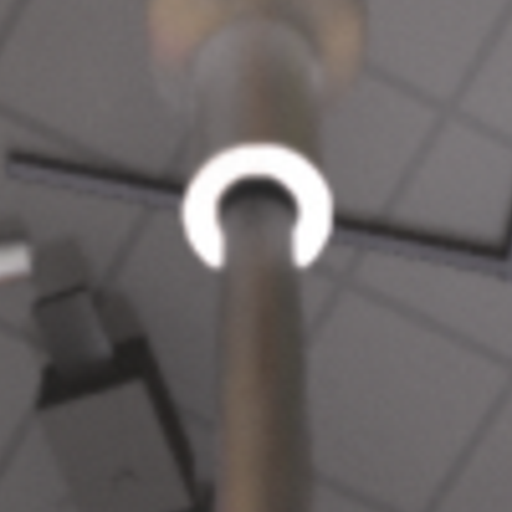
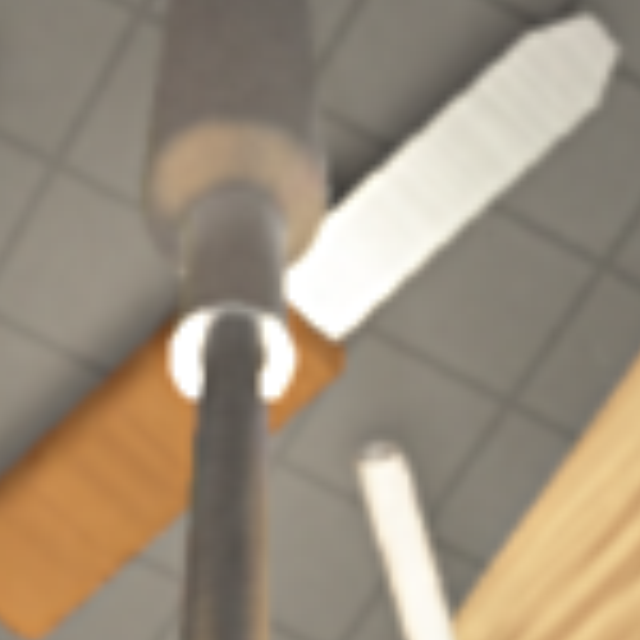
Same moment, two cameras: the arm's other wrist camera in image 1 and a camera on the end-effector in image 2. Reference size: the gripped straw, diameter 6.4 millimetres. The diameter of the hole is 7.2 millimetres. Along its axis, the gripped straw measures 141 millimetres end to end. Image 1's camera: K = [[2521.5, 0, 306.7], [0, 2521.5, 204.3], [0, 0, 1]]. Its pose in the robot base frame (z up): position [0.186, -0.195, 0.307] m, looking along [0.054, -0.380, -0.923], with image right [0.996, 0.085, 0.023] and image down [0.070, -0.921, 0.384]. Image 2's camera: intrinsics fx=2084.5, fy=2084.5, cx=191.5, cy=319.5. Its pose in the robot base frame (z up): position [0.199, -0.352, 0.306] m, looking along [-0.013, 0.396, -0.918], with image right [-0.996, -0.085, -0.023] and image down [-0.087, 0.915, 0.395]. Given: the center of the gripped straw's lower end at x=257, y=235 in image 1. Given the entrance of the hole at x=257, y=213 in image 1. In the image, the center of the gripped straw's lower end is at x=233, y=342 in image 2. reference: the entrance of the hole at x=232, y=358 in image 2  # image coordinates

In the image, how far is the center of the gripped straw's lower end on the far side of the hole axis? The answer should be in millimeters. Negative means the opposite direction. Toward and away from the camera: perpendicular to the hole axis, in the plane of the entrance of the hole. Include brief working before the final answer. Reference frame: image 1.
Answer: Image 1: tip at x=257, y=235, hole at x=257, y=213
Image 2: tip at x=233, y=342, hole at x=232, y=358
Let g be the gap along the axis, d the offset away from image 1's camera, and s the offset to the right in image 1
s ≈ 0.0 mm
In image 1 it looks 1.7 mm out along the axis: 0.39 g + 0.92 d = 1.7
In image 2 it looks -1.5 mm out along the axis: 0.41 g - 0.91 d + 0.01 s = -1.5
Solving: g = 0.2 mm, d = 1.8 mm
So: 1.8
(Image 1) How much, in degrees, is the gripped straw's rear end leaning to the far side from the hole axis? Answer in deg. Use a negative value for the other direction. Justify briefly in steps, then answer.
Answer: If it were straight, the gripped straw would be seen about 23° from end-on
It's seen about 23° from end-on
Its rear end leans 23 - 23 = 0°
So: 0
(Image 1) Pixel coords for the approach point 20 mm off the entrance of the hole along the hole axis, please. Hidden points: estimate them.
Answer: x=259, y=322
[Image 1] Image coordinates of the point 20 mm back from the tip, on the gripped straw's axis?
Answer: x=260, y=347
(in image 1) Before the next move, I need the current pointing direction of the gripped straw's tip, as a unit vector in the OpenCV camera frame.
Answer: [-0.03, -0.39, 0.92]
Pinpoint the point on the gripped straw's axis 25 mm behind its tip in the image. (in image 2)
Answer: x=229, y=461
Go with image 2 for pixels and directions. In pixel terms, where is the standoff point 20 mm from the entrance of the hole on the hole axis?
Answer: x=231, y=453
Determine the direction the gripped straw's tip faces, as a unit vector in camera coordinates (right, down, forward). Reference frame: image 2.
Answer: [0.03, -0.39, 0.92]
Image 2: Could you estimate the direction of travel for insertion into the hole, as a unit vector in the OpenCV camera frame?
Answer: [0.02, -0.40, 0.92]
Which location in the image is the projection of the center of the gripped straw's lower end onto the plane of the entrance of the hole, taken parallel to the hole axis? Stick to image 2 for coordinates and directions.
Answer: x=233, y=341
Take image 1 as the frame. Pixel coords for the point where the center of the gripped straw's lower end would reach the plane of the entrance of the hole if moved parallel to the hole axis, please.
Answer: x=257, y=234
